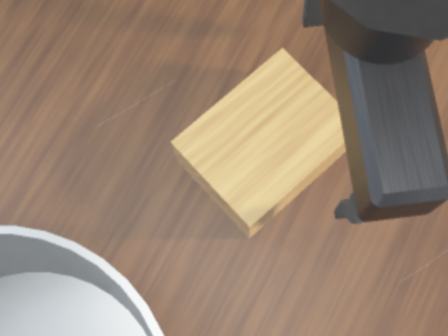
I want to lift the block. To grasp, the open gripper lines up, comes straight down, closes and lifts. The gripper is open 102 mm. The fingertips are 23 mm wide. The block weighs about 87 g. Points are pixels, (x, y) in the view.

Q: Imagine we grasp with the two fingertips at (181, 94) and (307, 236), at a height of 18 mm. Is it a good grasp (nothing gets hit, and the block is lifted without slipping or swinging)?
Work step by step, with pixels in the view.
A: Way in: clear.
The fingers overlap it by 13 mm from their tips.
Width at the pads: 59 mm
Once gripped, the pads press on it head-on.
Weight: about 87 g
Center of mass: (265, 144), 17 mm horizontally from the middle of where it's gripped
The pads can hold that.
Answer: Yes
